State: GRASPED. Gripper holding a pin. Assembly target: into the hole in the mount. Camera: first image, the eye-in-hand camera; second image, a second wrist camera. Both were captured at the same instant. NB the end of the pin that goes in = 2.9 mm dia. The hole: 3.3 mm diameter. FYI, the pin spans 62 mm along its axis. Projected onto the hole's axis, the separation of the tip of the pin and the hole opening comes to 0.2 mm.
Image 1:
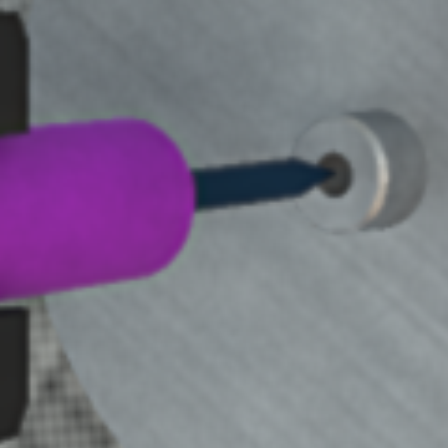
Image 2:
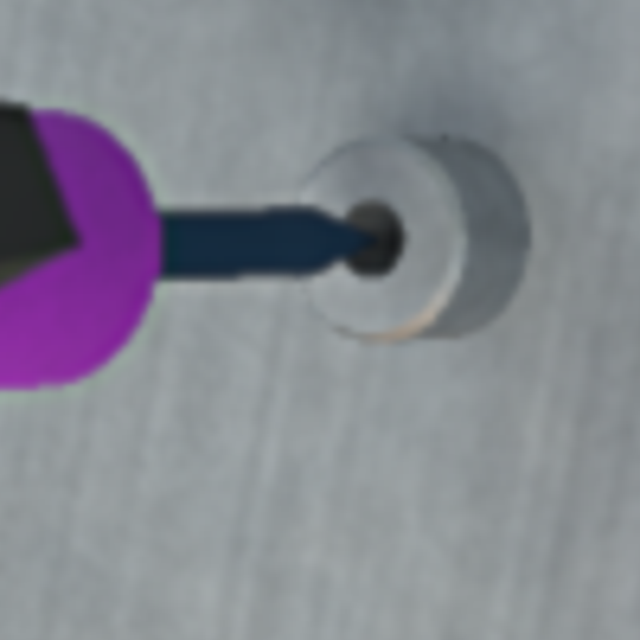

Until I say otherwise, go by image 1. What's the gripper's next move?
It's lined up and straight, so slide it straight in.
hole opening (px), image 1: (333, 175)
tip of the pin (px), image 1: (333, 173)
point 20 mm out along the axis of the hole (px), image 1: (135, 200)
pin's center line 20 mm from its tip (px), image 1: (134, 197)
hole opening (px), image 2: (371, 239)
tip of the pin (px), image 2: (372, 240)
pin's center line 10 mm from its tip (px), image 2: (221, 243)
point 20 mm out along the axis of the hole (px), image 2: (51, 248)
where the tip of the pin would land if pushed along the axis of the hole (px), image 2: (374, 239)
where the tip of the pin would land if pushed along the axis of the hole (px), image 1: (334, 172)
